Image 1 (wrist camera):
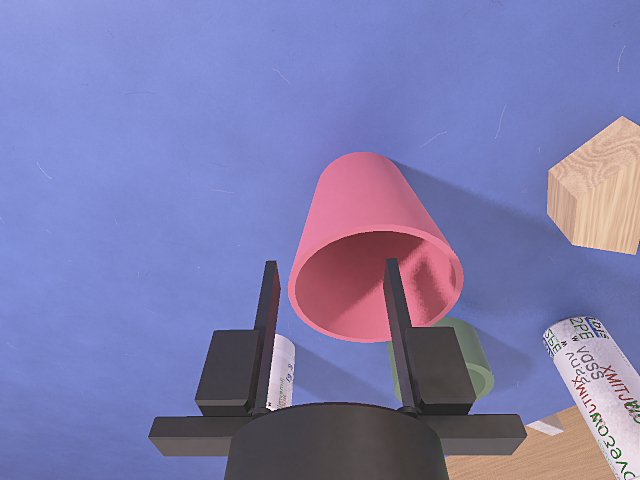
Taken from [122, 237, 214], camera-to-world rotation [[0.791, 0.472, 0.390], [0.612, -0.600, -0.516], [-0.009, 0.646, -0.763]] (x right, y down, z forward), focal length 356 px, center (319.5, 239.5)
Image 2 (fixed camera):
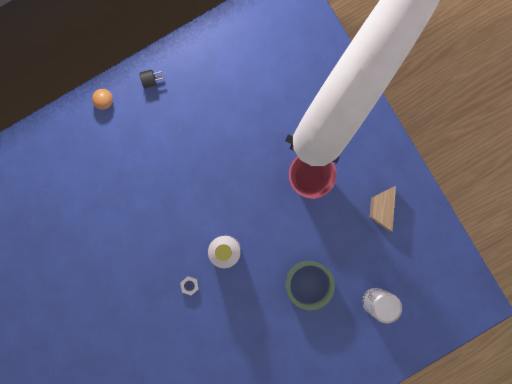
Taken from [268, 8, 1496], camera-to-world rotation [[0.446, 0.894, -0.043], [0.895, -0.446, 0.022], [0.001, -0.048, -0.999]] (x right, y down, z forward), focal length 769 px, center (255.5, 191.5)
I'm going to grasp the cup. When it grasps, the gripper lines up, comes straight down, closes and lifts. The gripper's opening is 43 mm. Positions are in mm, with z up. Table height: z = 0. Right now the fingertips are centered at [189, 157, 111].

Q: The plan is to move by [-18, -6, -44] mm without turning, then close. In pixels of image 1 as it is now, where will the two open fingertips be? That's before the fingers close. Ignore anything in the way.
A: [250, 199] and [337, 197]

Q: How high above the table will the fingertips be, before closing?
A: 67 mm

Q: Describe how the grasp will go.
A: A finger hits the cup on the way in.
